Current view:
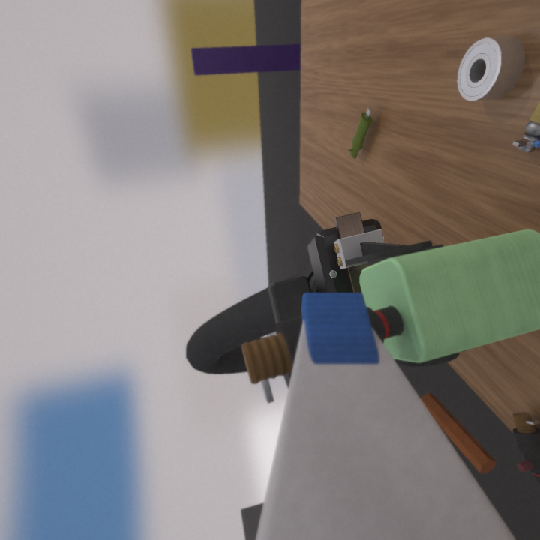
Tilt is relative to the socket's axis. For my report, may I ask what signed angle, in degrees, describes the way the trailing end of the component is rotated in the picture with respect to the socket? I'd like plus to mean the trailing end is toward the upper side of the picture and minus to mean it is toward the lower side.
-2°
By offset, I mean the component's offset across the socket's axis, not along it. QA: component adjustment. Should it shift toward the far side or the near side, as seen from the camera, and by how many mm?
Far side, 2.5 mm
